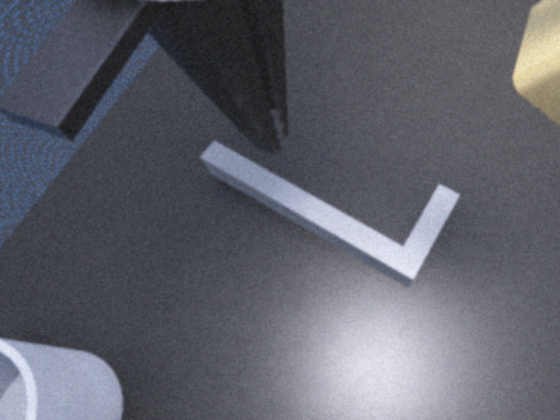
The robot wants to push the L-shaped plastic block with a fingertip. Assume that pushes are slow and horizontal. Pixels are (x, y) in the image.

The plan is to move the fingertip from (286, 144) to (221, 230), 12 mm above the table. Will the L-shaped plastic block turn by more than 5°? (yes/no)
yes
